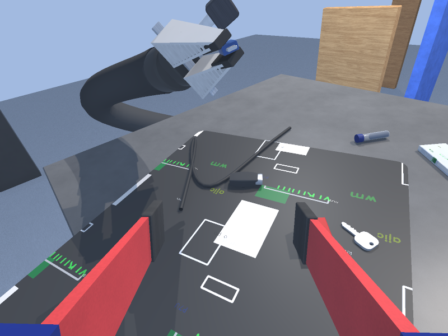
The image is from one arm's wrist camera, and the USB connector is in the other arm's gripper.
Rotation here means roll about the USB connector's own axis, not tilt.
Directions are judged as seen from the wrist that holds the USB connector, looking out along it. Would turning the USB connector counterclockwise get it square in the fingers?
No

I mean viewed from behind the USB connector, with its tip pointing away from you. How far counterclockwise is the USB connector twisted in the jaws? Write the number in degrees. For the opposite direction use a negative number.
19

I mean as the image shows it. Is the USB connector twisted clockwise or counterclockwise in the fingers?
Clockwise

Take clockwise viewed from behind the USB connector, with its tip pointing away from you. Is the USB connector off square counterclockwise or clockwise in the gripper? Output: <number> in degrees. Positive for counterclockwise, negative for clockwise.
19
